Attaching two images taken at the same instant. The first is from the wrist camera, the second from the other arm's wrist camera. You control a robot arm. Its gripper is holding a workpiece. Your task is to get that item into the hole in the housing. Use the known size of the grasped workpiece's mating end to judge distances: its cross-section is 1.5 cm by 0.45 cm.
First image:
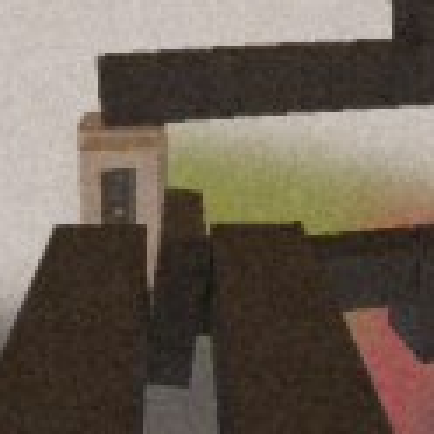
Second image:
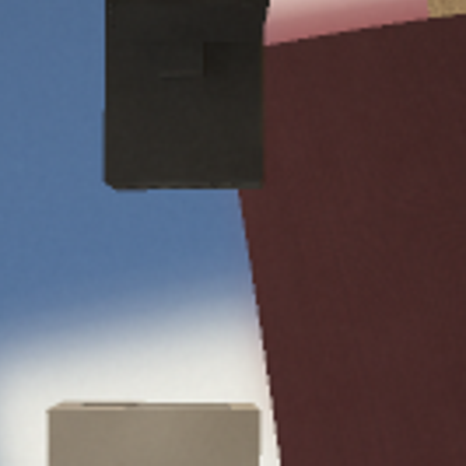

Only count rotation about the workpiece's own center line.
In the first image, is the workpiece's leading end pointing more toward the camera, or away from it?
Away
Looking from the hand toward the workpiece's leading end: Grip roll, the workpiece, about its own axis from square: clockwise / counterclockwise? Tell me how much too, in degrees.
8° clockwise
